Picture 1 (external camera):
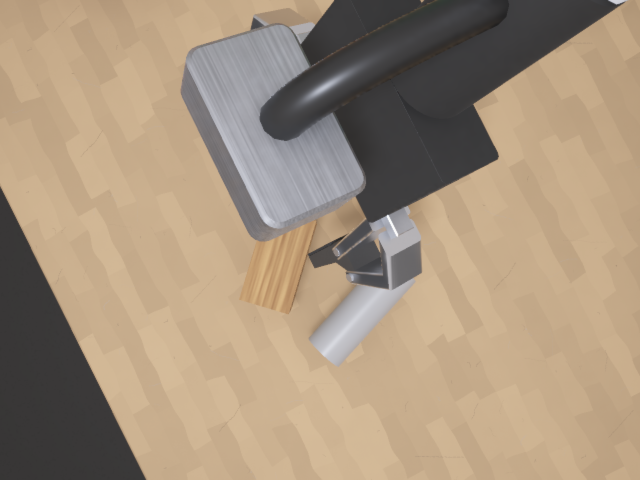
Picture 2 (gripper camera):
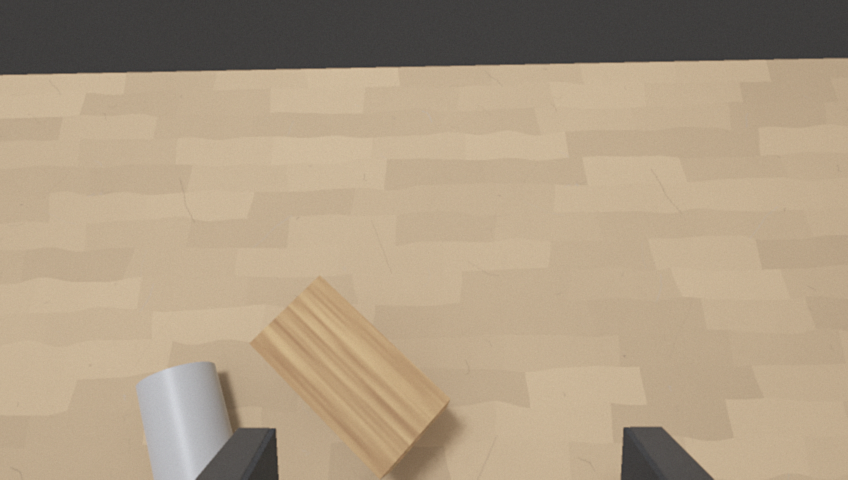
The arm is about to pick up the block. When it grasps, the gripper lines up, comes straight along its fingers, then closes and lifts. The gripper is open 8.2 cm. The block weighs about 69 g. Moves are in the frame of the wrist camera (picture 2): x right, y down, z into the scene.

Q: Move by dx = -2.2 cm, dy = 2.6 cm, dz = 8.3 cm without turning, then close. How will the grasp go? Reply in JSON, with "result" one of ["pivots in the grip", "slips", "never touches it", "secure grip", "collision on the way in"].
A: {"result": "slips"}
